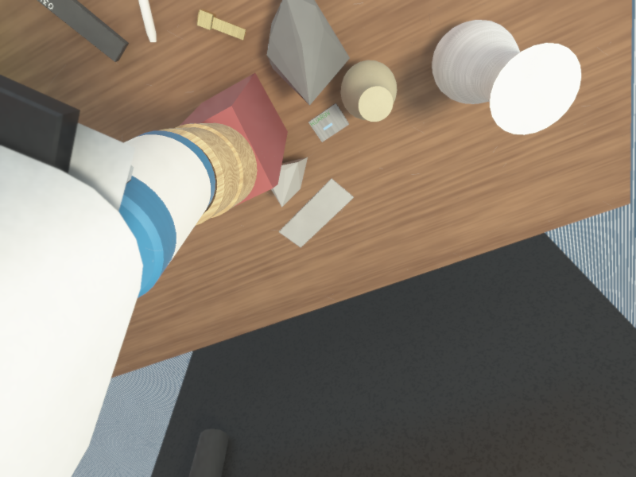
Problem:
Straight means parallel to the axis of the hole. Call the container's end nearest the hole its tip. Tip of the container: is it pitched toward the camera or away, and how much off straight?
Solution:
Away, 4°

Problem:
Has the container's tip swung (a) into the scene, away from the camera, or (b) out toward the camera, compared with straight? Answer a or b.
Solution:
a

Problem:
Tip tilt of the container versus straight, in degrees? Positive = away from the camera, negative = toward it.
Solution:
+4°

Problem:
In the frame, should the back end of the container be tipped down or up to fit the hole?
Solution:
up

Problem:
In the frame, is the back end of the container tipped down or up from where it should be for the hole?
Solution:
down

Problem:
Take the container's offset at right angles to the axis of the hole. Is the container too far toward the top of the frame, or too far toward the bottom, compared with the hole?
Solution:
Too far toward the top

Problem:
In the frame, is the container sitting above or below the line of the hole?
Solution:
Above

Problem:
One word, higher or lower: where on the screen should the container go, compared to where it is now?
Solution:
lower

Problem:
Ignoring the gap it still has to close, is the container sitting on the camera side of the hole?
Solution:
Yes

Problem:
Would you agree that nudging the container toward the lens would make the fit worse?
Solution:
Yes
